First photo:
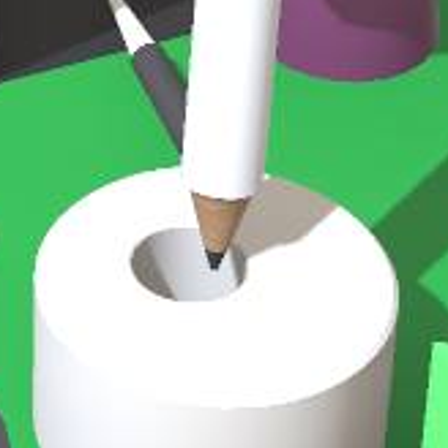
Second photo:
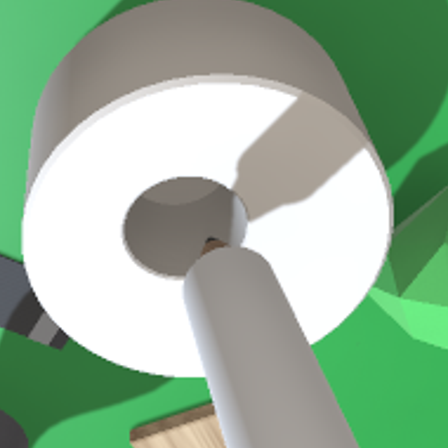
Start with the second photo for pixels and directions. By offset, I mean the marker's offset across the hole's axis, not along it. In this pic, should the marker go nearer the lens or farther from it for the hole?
Nearer
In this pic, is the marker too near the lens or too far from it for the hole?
Too far
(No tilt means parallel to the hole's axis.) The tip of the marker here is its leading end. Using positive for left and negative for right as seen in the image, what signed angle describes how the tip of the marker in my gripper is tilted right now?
5°
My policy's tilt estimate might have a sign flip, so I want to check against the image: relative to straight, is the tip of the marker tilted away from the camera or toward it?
The tip is tilted away from the camera.
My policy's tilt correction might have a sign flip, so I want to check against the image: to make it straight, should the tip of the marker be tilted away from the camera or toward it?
The tip should be tilted toward the camera.
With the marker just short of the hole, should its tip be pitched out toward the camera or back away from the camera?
Out toward the camera
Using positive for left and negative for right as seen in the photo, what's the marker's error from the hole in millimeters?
-4.4 mm
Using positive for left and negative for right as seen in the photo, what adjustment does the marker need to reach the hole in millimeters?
+4.4 mm
